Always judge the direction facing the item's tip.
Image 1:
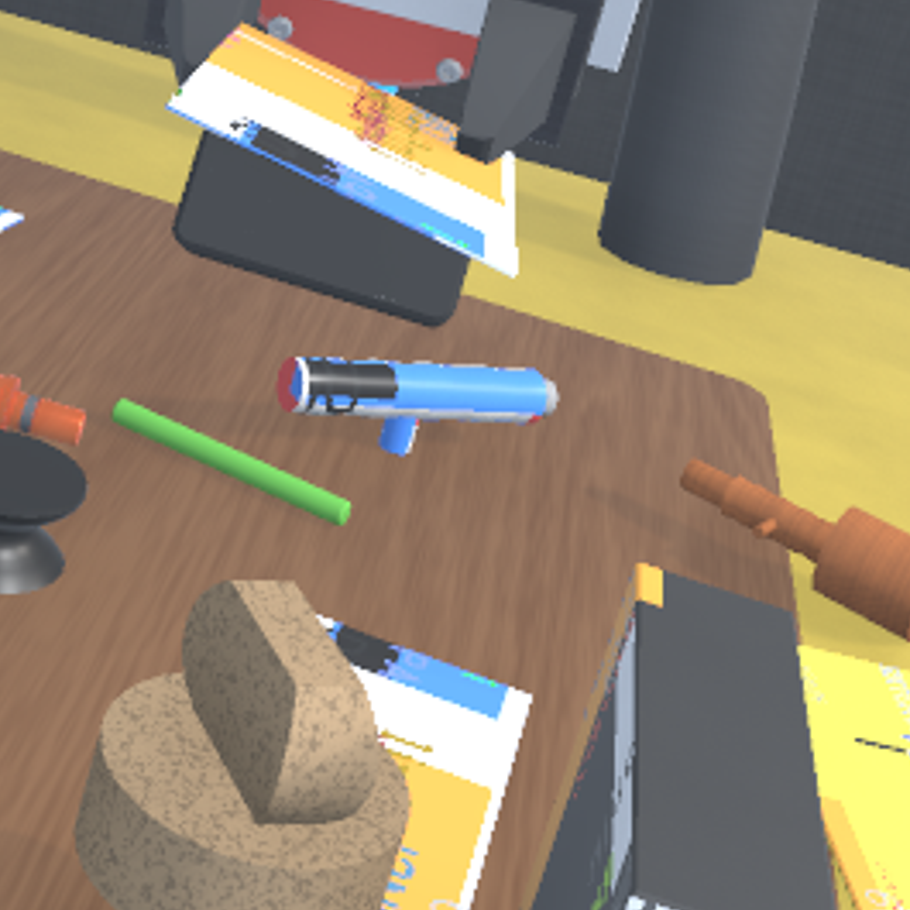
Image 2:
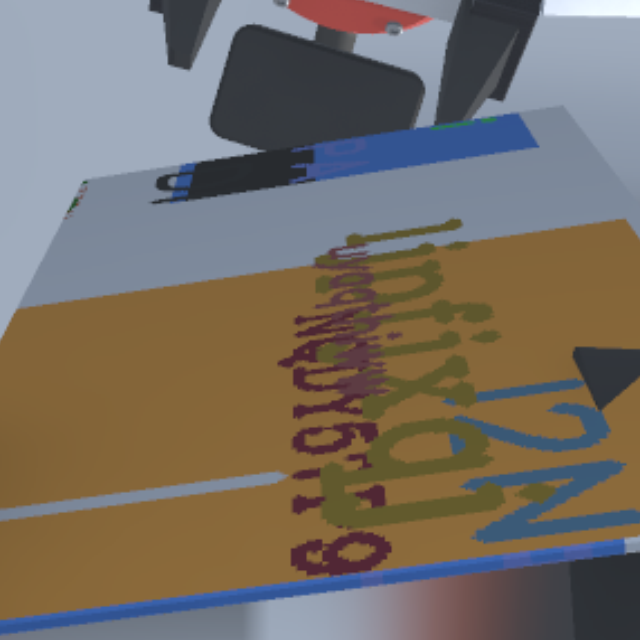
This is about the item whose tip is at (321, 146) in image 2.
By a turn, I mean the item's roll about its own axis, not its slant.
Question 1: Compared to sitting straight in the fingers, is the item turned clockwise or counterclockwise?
Clockwise

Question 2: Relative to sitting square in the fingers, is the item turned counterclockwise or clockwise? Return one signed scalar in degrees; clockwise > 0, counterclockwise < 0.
12
